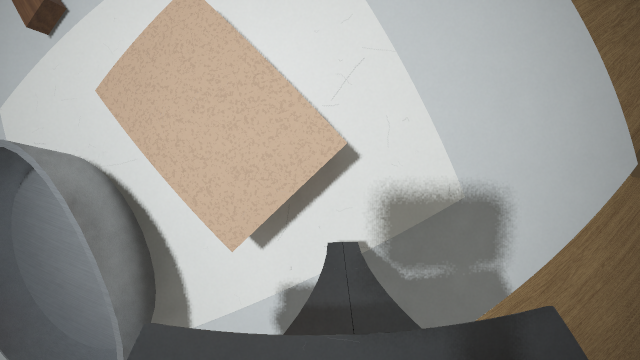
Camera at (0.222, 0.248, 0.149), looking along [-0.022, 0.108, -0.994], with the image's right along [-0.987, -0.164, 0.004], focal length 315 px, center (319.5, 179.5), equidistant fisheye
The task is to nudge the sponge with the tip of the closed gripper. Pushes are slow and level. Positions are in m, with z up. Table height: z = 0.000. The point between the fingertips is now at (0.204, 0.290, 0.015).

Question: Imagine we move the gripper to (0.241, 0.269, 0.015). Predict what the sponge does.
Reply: It slides along with almost no turn.
